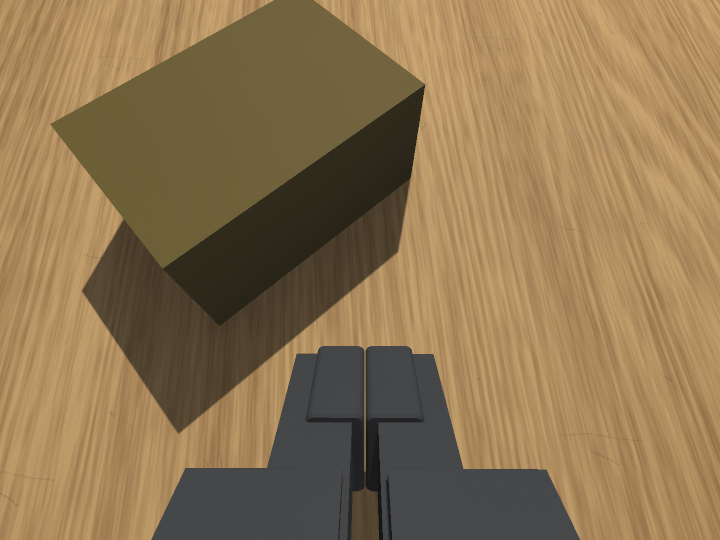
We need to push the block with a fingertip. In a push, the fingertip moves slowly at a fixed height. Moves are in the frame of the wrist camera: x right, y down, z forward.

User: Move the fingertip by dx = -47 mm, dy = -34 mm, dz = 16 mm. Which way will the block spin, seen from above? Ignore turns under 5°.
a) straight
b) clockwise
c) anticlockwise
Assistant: b
